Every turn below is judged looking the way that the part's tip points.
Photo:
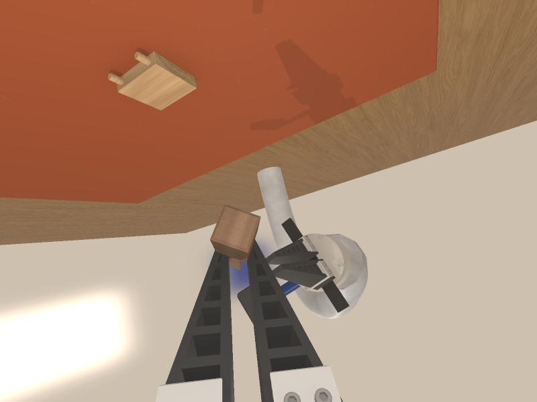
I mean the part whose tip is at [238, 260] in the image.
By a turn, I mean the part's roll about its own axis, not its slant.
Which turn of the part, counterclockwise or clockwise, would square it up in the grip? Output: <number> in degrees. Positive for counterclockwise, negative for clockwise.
24

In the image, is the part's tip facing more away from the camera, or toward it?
away
